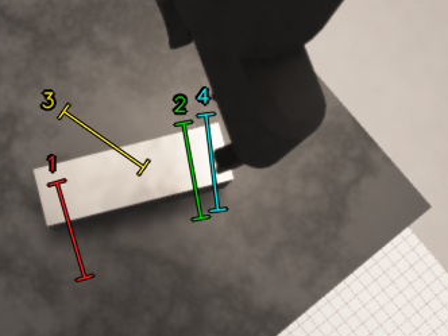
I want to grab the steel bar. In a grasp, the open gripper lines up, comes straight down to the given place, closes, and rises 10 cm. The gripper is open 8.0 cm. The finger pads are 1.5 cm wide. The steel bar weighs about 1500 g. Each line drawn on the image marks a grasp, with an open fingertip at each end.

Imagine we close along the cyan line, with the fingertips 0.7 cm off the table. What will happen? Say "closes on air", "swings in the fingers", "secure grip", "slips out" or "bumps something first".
swings in the fingers
